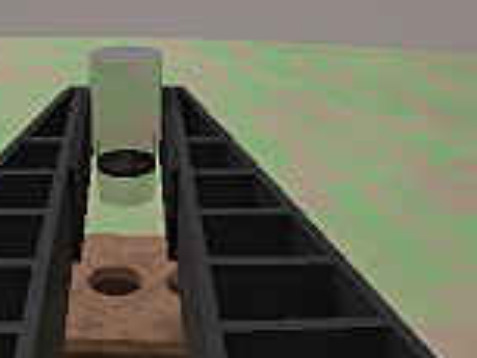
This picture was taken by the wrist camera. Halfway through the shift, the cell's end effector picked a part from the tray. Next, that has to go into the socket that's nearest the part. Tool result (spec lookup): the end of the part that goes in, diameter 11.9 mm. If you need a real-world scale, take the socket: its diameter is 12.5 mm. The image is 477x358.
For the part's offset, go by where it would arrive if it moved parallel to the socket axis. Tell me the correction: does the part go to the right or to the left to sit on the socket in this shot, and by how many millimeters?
To the left, 2.0 millimeters
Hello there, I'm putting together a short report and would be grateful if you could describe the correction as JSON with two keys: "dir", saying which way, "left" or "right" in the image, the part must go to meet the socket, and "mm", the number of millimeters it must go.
{"dir": "left", "mm": 2.0}
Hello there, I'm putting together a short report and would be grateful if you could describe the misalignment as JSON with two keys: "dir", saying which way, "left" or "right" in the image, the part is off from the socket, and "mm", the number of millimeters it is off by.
{"dir": "right", "mm": 2.0}
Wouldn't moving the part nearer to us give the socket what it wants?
No
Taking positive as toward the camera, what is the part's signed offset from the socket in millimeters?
+2.4 mm
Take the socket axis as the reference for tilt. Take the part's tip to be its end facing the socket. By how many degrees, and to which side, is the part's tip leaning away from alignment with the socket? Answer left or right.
2.4 degrees, right
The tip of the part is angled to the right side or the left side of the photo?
It is angled to the right side.
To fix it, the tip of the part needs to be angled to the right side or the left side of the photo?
It needs to be angled to the left side.
